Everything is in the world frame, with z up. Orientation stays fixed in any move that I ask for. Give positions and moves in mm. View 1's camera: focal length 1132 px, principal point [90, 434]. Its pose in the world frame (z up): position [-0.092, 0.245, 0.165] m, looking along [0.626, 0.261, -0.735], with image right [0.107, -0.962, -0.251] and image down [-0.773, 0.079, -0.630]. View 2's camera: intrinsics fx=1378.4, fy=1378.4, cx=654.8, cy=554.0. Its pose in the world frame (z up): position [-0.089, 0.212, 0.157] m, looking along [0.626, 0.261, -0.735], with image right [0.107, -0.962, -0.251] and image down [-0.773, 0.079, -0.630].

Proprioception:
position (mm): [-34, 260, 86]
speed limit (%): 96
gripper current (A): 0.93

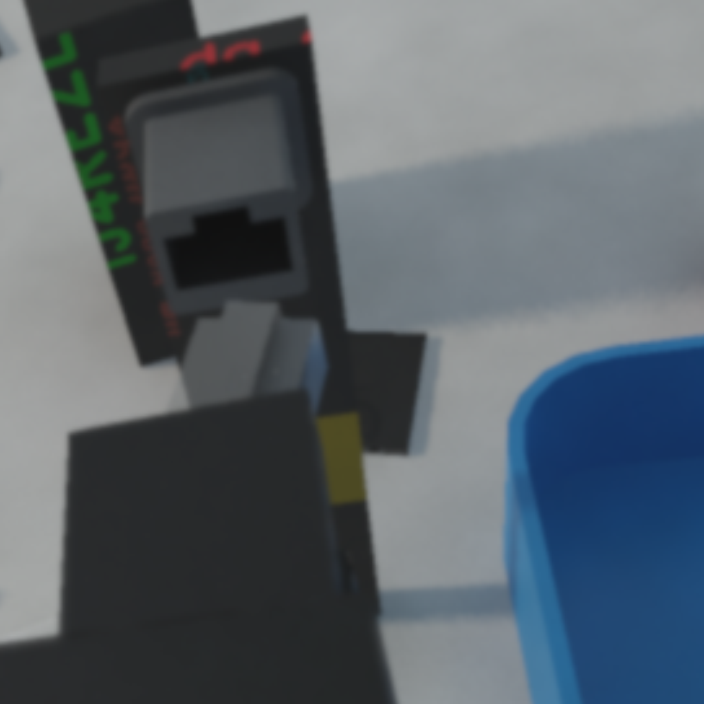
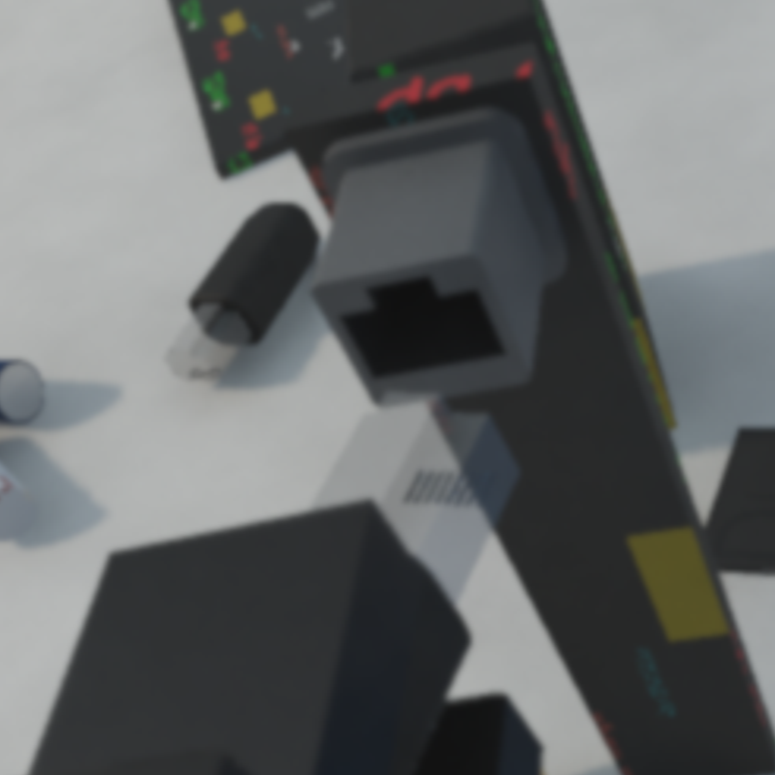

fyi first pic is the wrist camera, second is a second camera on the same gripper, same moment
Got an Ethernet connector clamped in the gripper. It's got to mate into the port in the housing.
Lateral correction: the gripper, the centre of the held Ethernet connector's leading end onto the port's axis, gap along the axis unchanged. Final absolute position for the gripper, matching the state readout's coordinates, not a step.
[-34, 262, 88]
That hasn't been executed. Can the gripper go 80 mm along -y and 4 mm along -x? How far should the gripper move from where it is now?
[-4, -80, 0]
